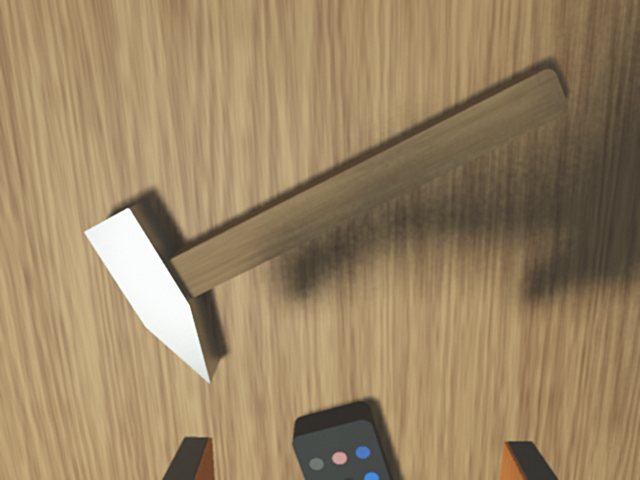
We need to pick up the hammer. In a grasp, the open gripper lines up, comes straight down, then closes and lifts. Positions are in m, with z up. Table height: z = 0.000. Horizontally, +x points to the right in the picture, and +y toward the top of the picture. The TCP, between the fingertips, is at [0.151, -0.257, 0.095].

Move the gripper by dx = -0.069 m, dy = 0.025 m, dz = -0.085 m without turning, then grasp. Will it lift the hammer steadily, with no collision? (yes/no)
yes

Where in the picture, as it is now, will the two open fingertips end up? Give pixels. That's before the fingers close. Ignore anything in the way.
[102, 288] and [298, 290]
